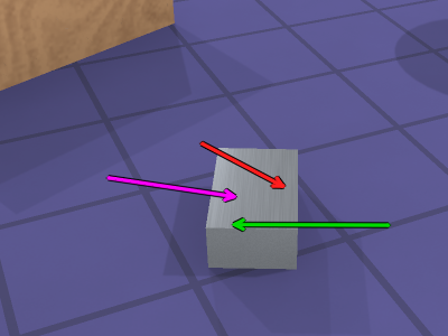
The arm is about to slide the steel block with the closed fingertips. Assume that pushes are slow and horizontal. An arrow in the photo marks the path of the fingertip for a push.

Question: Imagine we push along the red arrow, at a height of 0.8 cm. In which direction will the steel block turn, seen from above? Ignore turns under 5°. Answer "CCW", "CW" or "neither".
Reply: CW
